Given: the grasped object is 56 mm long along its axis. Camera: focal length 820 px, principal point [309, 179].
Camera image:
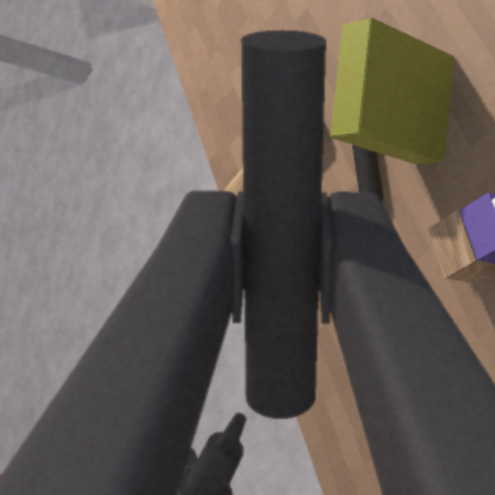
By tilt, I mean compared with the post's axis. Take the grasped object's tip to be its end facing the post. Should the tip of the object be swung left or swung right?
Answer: It should be swung left.
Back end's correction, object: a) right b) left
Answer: a
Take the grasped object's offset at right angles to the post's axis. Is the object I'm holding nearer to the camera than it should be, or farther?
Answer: It's nearer than it should be.
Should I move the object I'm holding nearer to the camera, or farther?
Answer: I should move it farther.
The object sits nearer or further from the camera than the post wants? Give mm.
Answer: Nearer, 2.8 mm.
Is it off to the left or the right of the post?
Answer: right
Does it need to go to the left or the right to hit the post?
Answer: left
